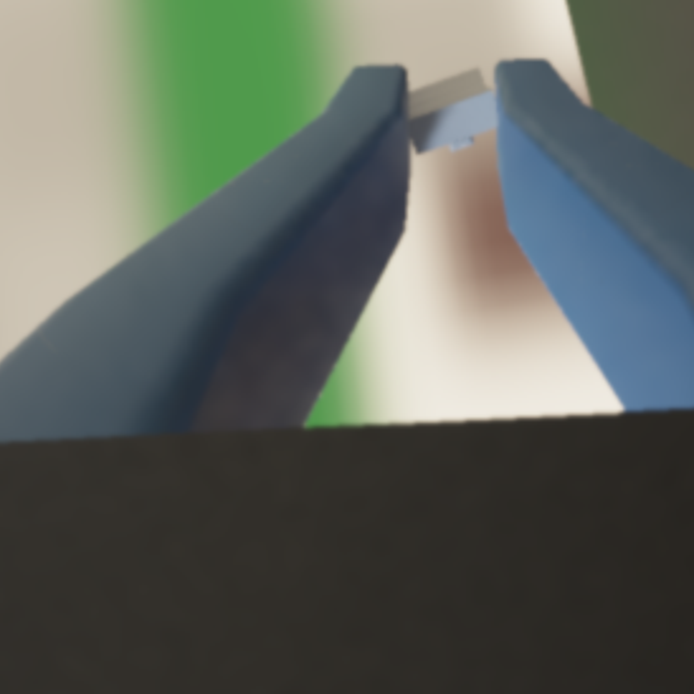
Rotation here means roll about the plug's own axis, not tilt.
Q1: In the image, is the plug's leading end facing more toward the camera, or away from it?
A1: Away
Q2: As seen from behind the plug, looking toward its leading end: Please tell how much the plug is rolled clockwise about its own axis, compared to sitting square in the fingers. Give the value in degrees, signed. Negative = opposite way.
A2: -17
